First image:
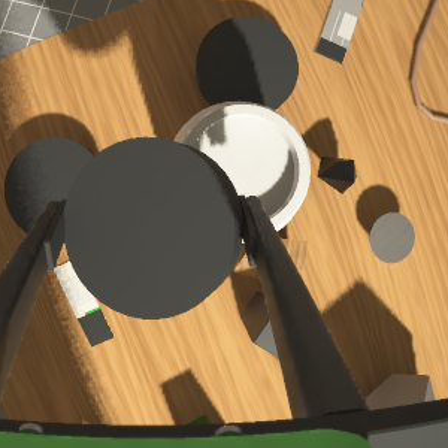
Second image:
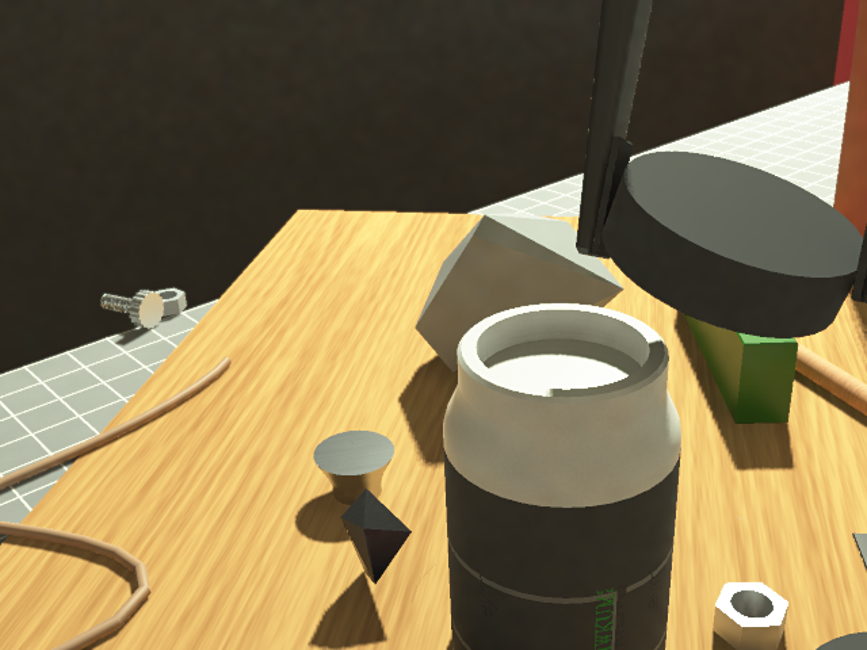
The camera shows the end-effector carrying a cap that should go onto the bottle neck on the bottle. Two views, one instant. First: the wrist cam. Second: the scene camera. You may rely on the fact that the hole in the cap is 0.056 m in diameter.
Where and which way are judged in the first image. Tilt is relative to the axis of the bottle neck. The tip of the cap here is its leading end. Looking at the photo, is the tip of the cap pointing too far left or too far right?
It's pointing too far right.
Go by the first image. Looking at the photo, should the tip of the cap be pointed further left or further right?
It should be pointed further left.
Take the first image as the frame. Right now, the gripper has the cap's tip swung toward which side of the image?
Right
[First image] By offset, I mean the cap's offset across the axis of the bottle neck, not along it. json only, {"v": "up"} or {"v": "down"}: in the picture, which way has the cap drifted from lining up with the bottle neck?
{"v": "down"}
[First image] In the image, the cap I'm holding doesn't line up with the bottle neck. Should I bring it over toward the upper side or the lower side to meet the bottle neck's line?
upper
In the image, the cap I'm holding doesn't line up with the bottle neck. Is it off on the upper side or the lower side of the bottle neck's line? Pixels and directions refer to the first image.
lower
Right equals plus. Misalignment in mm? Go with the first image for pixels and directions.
-33 mm
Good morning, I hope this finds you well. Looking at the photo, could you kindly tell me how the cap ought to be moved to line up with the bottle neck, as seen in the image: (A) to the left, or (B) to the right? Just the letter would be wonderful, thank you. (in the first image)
B
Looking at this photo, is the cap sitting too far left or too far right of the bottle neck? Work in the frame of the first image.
It's sitting too far left.
